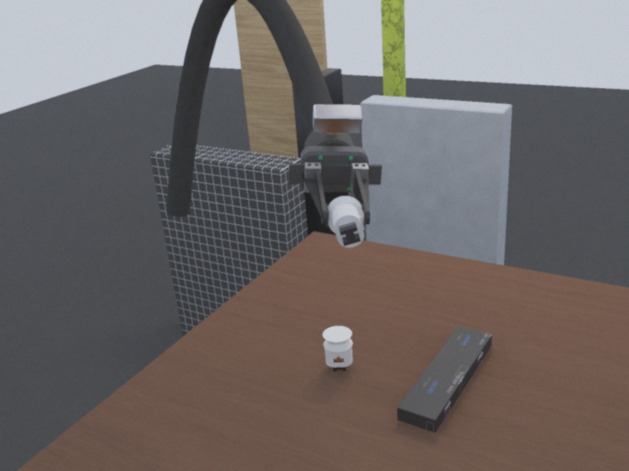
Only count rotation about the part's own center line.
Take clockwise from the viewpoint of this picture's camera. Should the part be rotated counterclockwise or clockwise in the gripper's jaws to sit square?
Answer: Clockwise
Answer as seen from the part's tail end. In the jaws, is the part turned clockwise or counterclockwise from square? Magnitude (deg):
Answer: 18° clockwise
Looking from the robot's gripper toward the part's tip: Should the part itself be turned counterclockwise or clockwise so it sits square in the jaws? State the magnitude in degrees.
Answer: 18° counterclockwise
